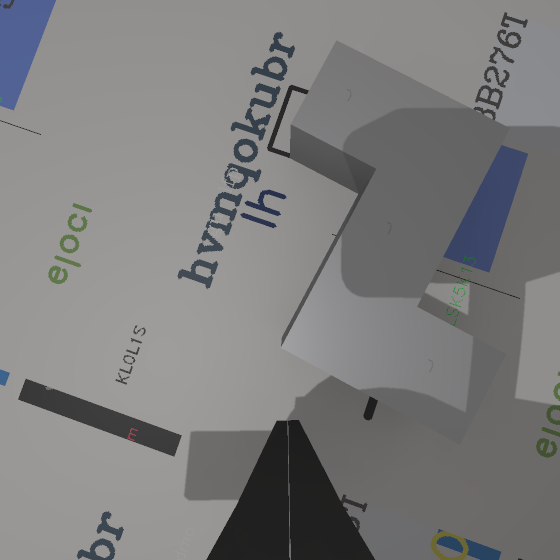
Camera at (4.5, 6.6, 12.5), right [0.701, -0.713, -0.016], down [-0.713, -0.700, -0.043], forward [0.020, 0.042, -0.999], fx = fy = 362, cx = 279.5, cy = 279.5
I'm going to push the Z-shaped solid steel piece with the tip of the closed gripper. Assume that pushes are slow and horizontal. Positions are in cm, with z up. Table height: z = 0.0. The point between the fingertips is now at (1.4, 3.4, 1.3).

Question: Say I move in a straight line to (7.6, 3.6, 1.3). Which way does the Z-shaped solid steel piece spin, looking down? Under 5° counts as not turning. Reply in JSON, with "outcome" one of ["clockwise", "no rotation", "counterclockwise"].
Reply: {"outcome": "counterclockwise"}
